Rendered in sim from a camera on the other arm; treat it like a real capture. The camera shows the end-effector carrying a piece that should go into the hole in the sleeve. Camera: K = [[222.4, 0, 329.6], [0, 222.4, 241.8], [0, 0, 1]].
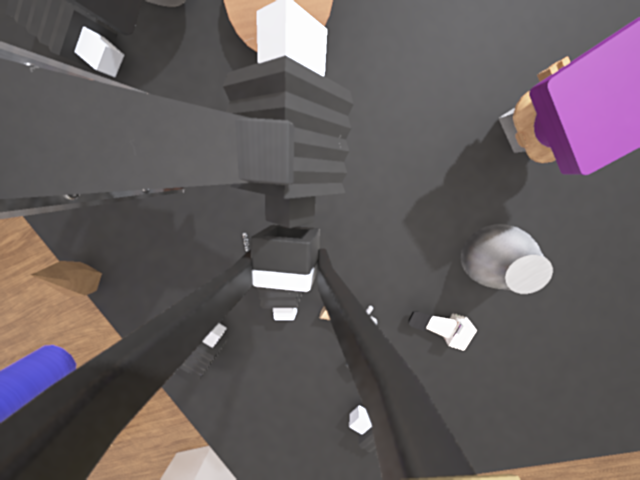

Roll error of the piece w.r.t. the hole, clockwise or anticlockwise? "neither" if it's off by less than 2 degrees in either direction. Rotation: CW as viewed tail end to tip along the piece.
Clockwise
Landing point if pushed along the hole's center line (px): (290, 234)

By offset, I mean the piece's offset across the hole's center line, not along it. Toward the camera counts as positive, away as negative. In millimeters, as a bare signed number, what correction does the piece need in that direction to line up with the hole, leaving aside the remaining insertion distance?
-4

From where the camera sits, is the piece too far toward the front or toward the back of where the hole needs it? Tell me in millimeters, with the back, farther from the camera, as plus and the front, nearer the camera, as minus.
-4 mm
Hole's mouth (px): (288, 232)
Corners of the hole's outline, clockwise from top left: (263, 235), (276, 226), (310, 229), (302, 239)
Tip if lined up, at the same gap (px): (288, 220)
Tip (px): (290, 221)
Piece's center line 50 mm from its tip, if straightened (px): (289, 99)
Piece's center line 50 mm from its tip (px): (292, 98)

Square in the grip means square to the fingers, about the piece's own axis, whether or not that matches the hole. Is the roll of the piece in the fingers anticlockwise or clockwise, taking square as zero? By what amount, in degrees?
Clockwise, 31 degrees
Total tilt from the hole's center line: 2 degrees
